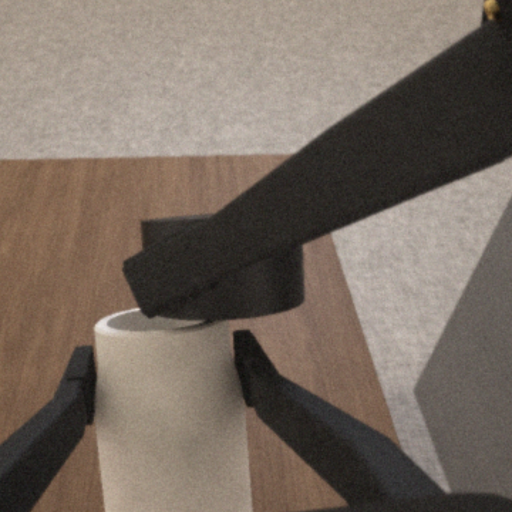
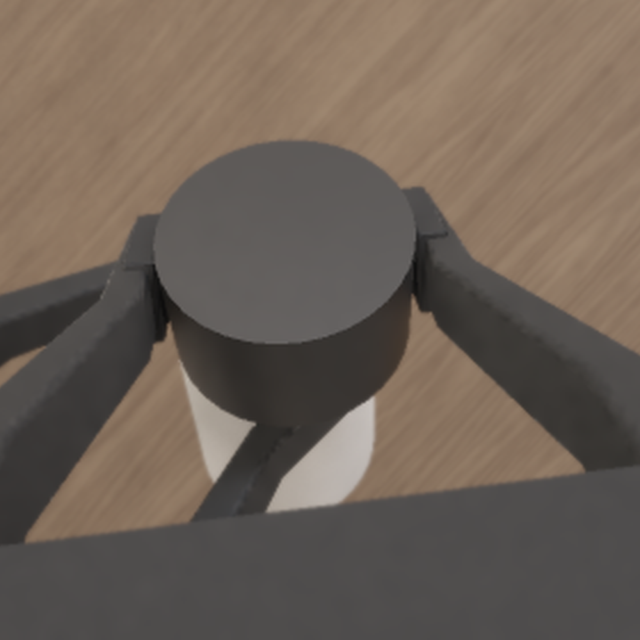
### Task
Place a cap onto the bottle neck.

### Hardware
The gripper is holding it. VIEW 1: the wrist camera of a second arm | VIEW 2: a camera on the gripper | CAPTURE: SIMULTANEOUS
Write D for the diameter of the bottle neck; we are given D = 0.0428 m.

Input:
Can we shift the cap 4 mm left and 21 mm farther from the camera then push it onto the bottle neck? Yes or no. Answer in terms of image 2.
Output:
Yes. It's already straight, so go ahead.
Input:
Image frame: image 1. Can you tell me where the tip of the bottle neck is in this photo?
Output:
x=161, y=317
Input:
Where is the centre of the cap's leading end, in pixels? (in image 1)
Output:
x=225, y=302
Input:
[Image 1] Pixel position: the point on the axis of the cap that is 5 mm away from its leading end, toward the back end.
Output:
x=224, y=286
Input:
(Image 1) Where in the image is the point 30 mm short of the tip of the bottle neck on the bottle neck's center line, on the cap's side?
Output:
x=152, y=223
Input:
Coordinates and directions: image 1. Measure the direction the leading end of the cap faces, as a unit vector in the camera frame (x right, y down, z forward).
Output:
[0.07, 0.99, 0.14]
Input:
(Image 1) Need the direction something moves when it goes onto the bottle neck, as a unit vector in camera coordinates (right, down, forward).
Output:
[0.09, 0.99, 0.14]
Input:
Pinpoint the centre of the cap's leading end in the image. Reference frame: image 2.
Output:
x=292, y=315
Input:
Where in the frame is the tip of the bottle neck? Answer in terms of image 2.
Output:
x=267, y=251
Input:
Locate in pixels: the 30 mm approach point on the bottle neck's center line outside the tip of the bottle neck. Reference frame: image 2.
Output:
x=256, y=156
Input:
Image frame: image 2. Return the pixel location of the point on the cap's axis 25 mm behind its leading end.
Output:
x=285, y=236
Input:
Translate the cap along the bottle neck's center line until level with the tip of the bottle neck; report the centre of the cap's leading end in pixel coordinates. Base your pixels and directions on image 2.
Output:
x=294, y=327
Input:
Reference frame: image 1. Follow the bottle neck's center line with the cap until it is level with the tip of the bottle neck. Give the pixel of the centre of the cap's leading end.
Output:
x=226, y=315
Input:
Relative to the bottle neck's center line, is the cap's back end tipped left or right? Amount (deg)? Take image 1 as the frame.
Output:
right, 0.7°
